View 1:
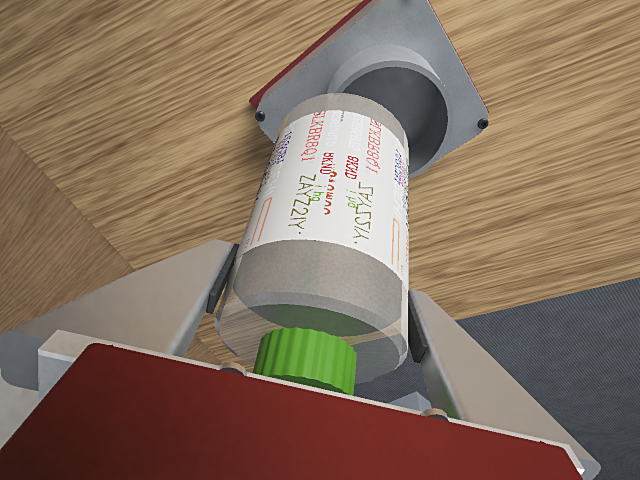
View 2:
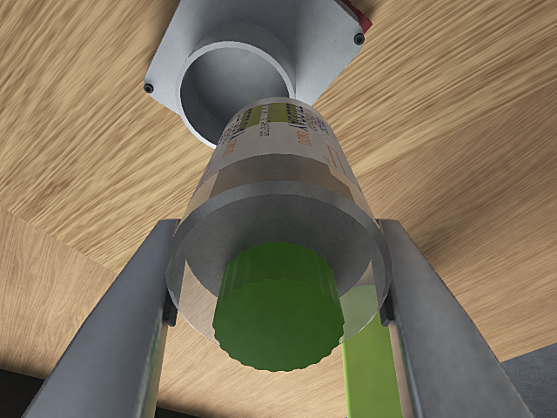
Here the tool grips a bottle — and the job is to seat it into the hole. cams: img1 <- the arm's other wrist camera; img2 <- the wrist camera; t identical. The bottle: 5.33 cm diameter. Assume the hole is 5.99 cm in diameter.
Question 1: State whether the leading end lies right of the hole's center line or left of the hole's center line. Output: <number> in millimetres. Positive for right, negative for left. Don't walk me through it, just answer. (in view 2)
+25.5

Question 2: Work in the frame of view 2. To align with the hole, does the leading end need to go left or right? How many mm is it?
25.5 mm left

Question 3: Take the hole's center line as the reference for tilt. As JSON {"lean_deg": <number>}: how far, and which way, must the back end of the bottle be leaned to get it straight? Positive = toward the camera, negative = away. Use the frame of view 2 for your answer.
{"lean_deg": -15}

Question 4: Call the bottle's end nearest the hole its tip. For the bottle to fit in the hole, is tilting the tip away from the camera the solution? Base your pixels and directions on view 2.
No

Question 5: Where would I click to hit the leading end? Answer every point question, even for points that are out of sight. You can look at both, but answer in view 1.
(342, 149)

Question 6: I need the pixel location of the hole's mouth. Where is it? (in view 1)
(387, 128)

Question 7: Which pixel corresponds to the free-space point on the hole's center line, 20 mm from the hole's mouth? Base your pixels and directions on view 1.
(392, 145)

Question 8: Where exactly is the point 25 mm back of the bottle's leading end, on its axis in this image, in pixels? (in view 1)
(334, 192)

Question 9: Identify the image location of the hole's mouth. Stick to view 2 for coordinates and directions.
(235, 104)

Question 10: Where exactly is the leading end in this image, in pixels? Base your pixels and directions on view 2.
(278, 156)

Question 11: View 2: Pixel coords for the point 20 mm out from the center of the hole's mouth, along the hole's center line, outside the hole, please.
(229, 123)

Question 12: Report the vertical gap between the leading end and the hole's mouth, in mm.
44.9

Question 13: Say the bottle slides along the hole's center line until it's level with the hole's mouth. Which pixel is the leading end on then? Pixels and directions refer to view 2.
(282, 109)

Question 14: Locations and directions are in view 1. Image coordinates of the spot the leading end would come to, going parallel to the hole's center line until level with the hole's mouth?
(341, 110)

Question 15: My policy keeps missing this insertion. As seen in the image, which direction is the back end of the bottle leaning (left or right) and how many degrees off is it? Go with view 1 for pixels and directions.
Left, 9 degrees

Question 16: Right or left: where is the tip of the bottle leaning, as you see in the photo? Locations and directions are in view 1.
right
